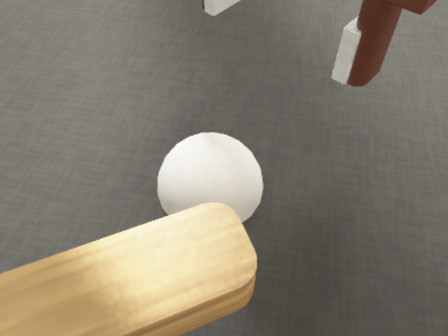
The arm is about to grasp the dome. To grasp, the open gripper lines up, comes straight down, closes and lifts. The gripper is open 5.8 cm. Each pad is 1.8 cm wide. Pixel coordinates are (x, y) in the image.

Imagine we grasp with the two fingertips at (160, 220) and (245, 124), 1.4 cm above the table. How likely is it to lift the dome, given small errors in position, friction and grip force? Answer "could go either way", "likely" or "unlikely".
unlikely
